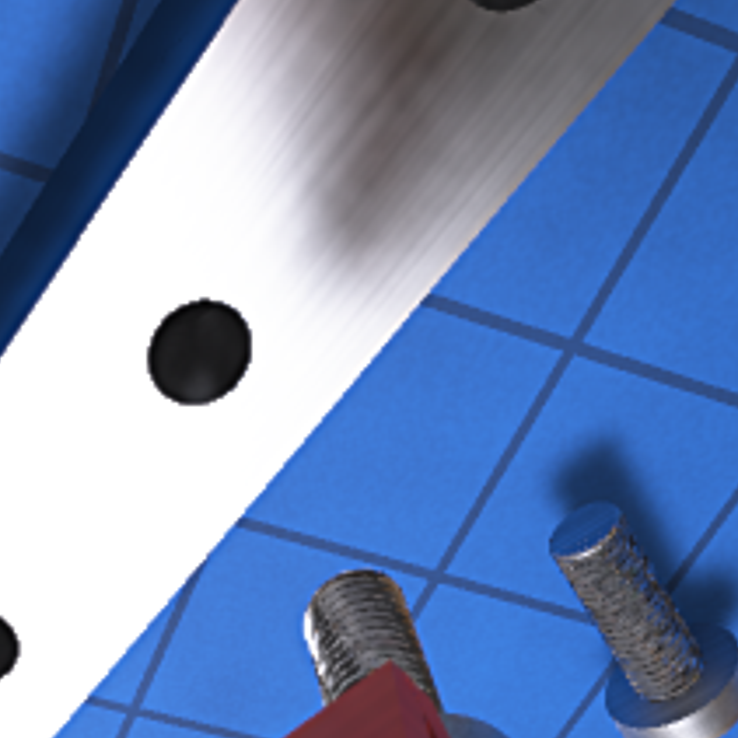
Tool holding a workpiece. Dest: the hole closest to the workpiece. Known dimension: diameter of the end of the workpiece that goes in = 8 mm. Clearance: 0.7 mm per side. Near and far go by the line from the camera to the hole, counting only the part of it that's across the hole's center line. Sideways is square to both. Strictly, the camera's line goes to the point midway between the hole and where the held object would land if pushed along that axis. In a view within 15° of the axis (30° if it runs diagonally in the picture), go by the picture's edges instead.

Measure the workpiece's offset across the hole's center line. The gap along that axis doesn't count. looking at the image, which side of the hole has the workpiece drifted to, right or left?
right
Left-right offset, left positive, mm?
-6.0 mm
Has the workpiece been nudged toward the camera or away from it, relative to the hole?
Away from it
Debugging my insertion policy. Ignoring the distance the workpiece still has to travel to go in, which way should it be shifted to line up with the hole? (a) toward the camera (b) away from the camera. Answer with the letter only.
a
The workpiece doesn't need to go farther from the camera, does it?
No, it doesn't.
